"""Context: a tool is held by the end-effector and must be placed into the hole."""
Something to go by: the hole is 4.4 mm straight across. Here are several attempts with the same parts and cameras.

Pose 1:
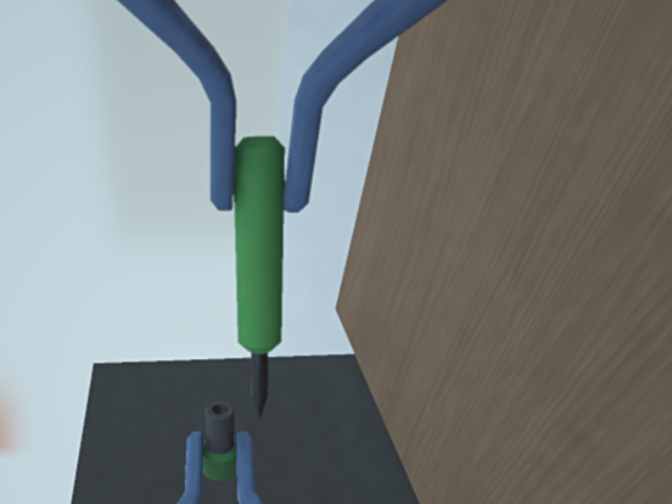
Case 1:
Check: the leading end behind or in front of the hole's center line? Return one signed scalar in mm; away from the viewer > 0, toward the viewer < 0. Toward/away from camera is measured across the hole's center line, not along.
-12.5

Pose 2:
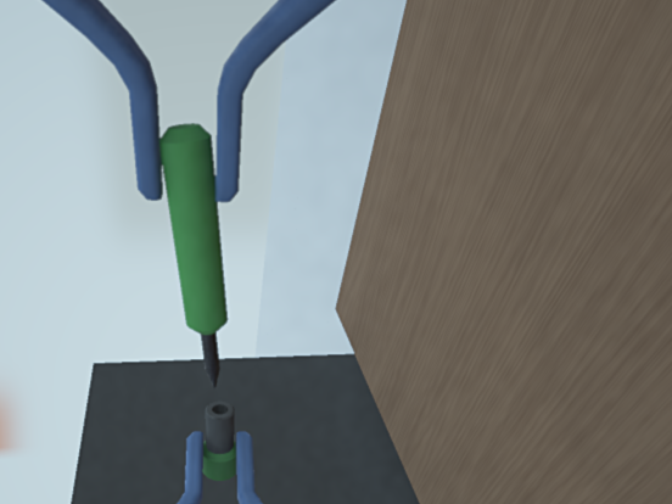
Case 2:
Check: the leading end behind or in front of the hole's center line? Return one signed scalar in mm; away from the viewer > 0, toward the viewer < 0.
-2.0

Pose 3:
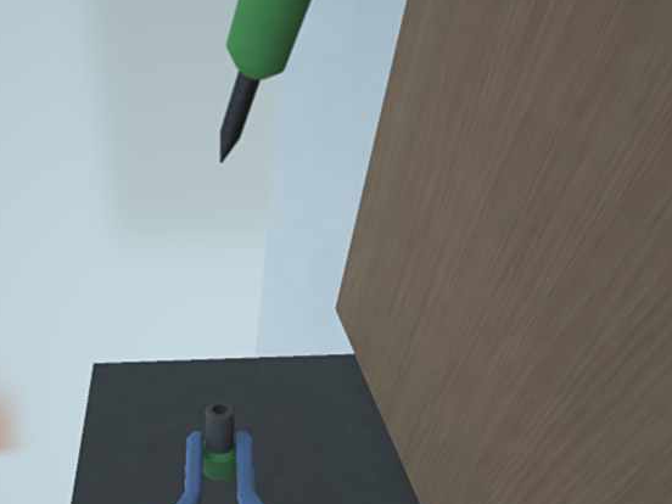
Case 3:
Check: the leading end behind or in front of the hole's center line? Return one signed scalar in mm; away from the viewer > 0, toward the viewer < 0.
-2.6

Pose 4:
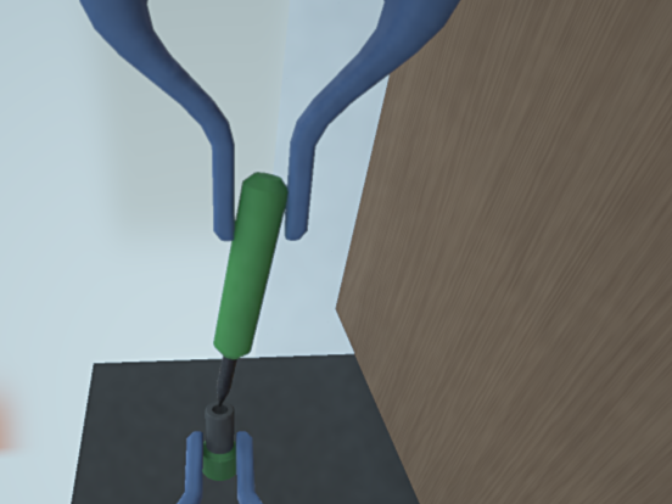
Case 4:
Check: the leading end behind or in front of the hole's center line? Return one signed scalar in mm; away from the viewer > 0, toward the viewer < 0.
1.3
